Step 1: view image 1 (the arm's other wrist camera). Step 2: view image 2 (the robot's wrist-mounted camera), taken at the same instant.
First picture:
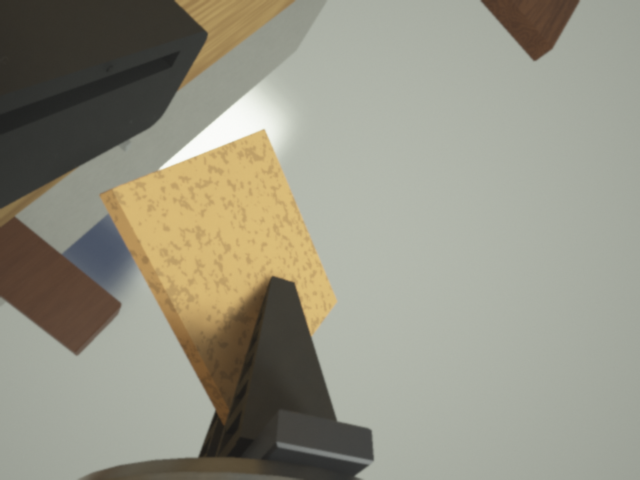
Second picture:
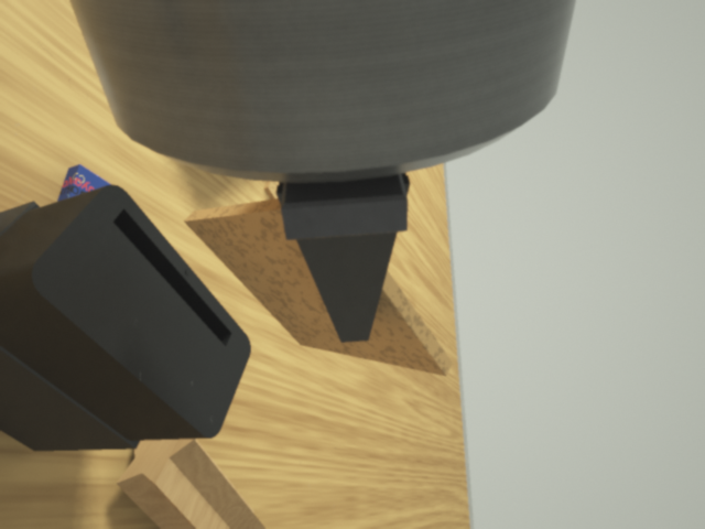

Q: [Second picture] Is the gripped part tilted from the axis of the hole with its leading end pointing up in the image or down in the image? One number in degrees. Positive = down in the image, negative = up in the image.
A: -7
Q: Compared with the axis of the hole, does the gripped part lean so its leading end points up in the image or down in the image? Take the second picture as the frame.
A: up
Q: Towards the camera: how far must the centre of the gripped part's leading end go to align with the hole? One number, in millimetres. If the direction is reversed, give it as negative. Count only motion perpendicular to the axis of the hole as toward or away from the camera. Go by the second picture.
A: 3.9
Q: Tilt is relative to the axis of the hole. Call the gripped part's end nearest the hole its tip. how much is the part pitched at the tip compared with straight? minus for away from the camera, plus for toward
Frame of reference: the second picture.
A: -24°
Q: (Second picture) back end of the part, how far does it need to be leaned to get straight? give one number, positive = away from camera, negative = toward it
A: +24°
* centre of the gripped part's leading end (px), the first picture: (198, 154)
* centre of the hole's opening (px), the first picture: (101, 86)
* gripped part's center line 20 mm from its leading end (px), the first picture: (229, 220)
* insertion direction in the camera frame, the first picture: [-0.72, -0.67, -0.16]
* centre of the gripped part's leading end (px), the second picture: (251, 284)
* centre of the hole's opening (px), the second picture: (179, 284)
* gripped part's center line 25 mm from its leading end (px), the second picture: (294, 287)
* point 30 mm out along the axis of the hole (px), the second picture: (247, 271)
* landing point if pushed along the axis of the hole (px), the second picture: (189, 295)
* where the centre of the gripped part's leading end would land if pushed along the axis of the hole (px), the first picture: (117, 80)
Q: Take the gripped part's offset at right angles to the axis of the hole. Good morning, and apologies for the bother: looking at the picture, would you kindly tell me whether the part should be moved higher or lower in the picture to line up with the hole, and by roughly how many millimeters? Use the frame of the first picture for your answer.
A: Lower, by 4.0 mm
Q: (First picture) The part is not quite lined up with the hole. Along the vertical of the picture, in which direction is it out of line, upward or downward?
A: Upward
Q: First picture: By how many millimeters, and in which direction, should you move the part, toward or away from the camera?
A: 4.5 mm toward the camera
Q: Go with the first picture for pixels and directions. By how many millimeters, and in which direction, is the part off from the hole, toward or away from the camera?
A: 4.5 mm away from the camera
